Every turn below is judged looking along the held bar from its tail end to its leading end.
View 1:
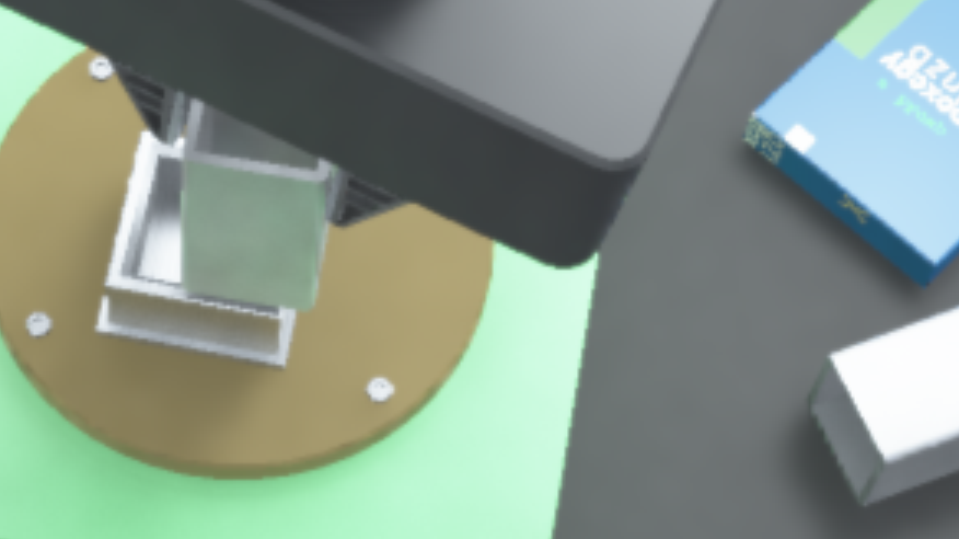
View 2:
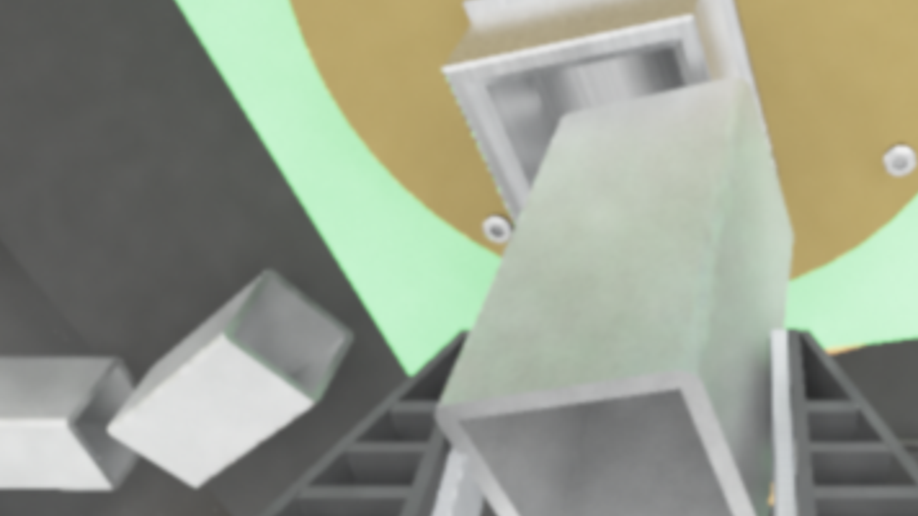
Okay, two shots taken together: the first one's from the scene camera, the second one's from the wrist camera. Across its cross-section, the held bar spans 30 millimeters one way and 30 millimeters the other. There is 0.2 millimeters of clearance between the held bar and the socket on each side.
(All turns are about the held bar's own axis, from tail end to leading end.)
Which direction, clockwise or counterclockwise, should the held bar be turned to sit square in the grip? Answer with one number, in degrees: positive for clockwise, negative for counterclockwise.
16
